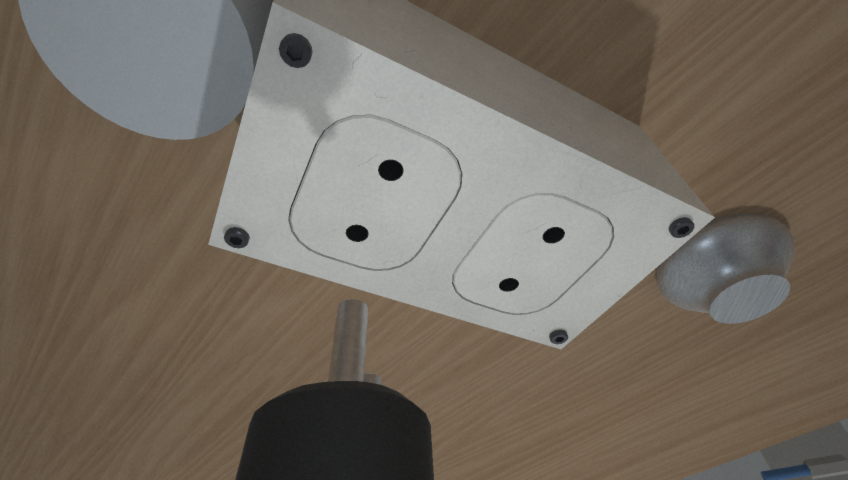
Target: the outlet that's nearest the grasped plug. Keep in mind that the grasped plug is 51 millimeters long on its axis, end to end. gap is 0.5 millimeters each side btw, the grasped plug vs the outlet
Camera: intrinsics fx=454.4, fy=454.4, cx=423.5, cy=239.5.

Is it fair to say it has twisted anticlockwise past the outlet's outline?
Yes

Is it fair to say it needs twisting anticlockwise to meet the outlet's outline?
No

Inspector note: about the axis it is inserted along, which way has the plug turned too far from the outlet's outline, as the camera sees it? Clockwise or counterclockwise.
counterclockwise
